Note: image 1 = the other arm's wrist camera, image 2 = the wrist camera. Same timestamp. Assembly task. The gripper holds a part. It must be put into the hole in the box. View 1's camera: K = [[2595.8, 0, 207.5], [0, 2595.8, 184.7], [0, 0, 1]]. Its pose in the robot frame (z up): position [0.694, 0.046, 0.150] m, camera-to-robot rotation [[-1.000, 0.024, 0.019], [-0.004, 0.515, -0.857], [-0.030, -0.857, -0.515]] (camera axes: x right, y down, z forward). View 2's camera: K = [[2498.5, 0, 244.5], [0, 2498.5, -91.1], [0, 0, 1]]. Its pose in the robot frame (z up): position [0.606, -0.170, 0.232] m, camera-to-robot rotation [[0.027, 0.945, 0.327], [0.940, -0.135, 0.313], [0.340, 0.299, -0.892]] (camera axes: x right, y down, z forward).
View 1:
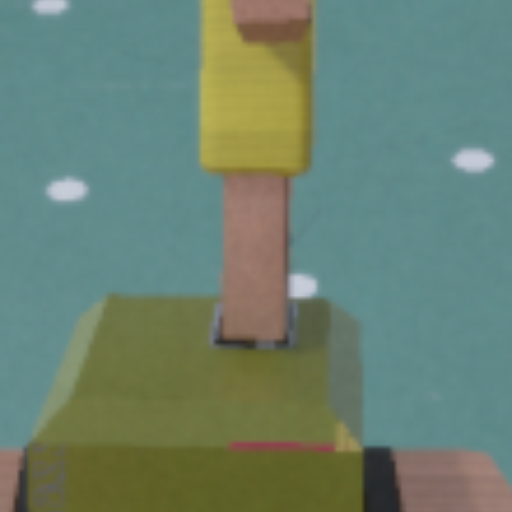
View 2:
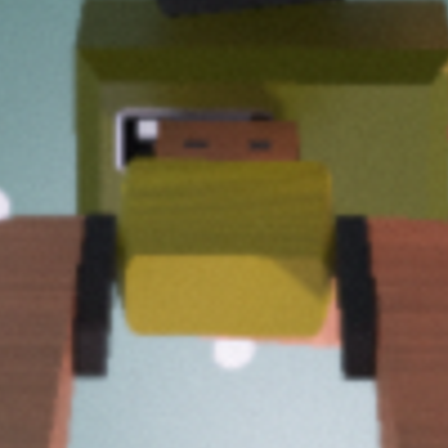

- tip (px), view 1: [256, 320]
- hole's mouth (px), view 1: [254, 324]
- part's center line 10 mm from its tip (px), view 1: [258, 182]
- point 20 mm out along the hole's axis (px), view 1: [258, 49]
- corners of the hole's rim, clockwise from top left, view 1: [222, 302], [292, 304], [288, 348], [214, 346]
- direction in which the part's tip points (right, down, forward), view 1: [-0.01, 0.98, 0.19]
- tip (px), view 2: [227, 143]
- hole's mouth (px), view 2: [195, 142]
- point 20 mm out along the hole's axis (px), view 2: [191, 239]
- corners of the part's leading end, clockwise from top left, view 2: [157, 118], [298, 120], [297, 169], [157, 167]
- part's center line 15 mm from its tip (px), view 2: [226, 215]
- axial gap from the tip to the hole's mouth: 1.0 mm
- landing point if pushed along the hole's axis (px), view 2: [227, 139]
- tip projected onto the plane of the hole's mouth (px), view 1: [256, 334]
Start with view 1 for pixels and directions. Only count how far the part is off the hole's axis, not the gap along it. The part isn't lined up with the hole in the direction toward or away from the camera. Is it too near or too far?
Too near
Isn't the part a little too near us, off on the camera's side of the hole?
Yes
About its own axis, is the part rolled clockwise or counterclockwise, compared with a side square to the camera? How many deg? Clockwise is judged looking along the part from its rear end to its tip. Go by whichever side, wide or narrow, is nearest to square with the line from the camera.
2° clockwise
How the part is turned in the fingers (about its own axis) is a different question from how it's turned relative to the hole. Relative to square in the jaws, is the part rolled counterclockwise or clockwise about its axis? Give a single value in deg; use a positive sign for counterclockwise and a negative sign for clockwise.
0
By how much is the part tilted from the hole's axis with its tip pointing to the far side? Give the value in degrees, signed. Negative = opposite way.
0
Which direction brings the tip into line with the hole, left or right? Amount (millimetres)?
0.2 mm left
